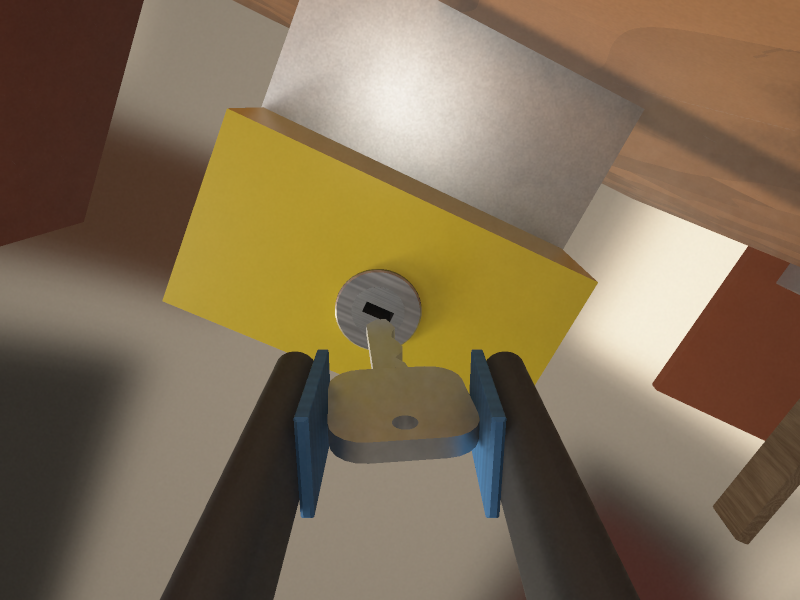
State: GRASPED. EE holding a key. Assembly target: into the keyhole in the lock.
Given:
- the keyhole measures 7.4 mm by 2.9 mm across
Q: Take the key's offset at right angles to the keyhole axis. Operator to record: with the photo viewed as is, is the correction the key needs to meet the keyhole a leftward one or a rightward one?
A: Leftward

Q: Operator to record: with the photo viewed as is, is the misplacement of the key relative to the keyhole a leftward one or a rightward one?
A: Rightward

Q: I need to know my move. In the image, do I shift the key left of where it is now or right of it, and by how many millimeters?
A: Left of it, 1.0 mm

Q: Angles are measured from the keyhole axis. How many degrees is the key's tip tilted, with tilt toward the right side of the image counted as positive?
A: -7°

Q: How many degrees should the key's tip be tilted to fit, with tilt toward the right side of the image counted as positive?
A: 7°

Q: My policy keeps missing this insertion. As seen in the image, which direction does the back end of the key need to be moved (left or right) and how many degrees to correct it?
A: Left, 7 degrees

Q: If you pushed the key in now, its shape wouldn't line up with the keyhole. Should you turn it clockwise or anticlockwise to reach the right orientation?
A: Turn it clockwise.

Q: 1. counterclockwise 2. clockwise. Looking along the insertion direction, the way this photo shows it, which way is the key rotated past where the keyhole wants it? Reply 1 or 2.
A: 1

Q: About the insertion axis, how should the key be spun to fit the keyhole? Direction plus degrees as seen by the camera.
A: CW 25°
